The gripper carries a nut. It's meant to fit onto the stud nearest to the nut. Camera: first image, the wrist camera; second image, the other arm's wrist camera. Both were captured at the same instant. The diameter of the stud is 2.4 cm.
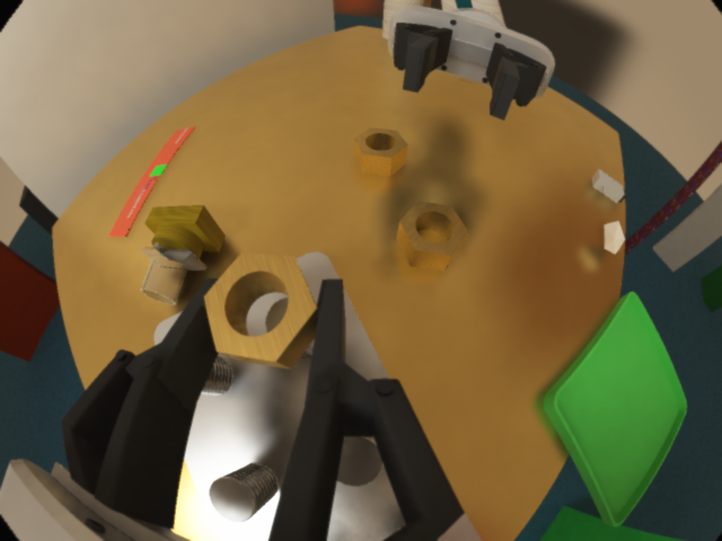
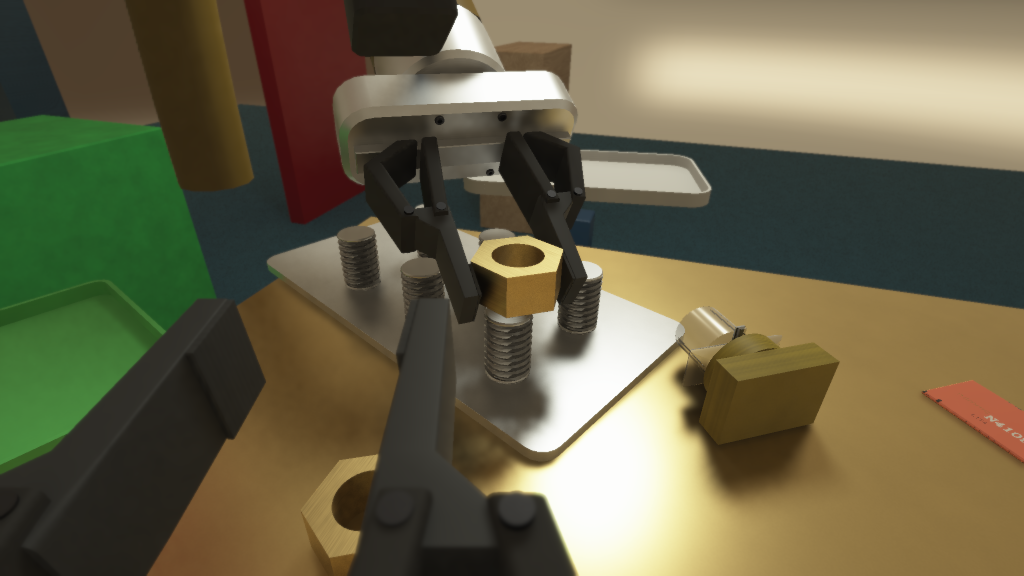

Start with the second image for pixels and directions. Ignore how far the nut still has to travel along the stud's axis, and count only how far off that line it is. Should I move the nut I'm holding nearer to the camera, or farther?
I should move it nearer.
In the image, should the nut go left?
Yes
